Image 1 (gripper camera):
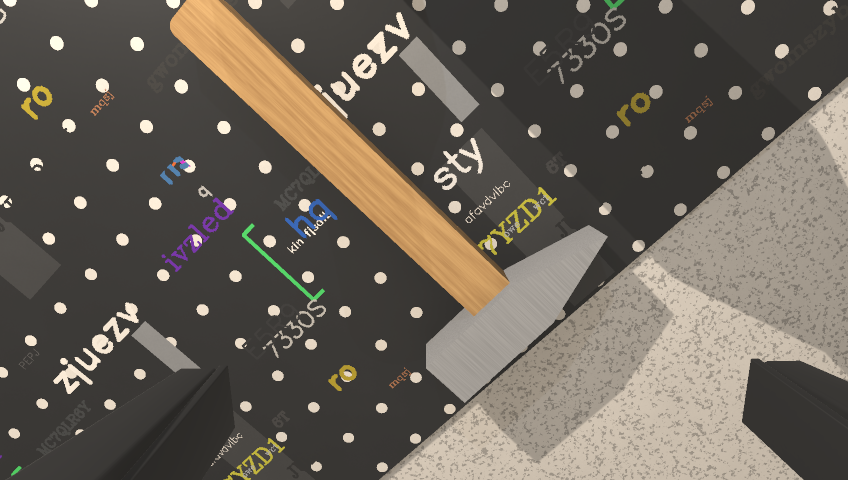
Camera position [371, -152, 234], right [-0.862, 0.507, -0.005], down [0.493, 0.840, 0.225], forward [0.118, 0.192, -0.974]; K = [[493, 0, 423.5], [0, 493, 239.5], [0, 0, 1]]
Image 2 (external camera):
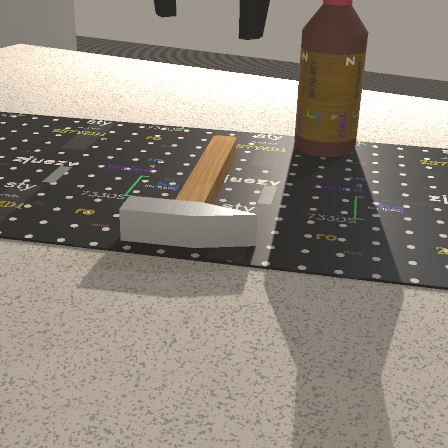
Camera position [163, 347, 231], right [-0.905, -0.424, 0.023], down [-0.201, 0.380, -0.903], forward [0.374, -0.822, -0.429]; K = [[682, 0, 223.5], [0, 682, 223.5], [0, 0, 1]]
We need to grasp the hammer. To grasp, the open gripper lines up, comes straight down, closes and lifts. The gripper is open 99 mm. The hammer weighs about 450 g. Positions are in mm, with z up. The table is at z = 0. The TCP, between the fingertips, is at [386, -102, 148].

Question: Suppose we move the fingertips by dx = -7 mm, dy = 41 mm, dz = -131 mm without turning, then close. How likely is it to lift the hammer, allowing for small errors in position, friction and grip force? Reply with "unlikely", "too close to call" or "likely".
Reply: too close to call
